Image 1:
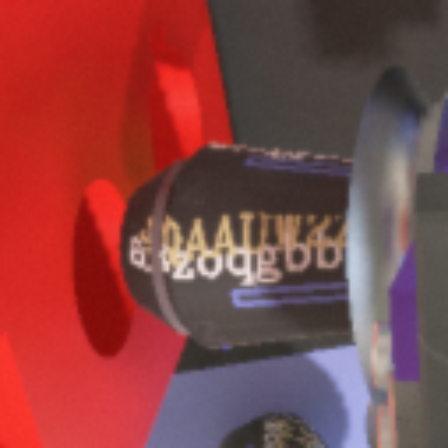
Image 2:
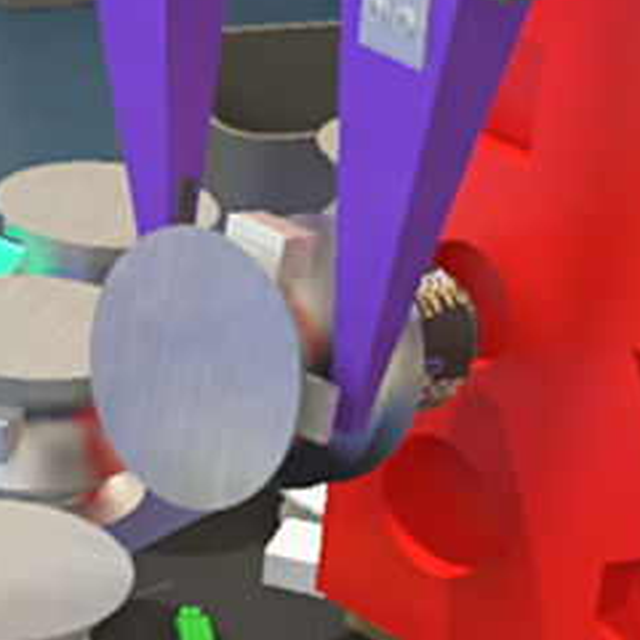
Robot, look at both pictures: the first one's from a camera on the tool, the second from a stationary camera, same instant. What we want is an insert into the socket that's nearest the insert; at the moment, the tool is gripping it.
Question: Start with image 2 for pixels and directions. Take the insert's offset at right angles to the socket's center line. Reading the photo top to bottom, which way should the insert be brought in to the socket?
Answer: Toward the top
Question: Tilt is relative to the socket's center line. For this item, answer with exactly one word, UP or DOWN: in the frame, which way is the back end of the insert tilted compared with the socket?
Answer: UP
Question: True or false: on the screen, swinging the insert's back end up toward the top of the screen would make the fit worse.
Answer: True
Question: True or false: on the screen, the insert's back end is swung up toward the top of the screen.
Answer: True
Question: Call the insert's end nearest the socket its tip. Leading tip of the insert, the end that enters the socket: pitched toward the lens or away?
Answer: Away
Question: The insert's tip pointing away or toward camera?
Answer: away
